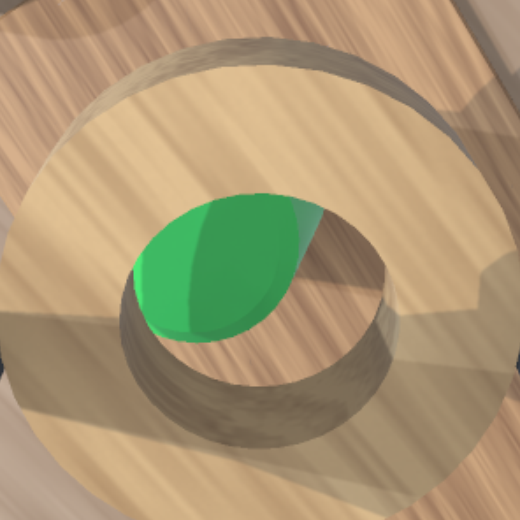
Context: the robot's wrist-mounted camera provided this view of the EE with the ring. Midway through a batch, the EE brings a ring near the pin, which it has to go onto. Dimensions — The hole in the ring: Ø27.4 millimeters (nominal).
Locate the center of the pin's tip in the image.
(186, 243)
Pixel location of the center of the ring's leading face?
(259, 274)
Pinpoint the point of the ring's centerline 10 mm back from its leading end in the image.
(259, 311)
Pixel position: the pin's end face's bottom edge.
(187, 332)
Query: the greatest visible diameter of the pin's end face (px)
188 px
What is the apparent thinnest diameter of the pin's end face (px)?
176 px
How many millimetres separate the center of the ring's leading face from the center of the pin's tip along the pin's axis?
7 mm
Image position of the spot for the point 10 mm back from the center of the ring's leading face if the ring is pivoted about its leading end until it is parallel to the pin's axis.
(243, 301)
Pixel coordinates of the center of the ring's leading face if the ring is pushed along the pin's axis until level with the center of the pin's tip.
(269, 256)
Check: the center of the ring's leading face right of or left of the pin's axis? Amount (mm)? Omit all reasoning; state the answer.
Right, 10 mm
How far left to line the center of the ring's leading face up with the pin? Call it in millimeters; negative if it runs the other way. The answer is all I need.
10
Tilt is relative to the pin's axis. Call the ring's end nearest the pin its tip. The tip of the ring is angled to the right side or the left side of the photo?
It is angled to the left side.
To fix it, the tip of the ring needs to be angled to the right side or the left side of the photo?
It needs to be angled to the right side.
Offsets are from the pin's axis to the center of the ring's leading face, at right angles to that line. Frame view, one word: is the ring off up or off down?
down
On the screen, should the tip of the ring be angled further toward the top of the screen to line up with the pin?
No
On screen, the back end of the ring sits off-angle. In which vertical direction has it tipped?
Down
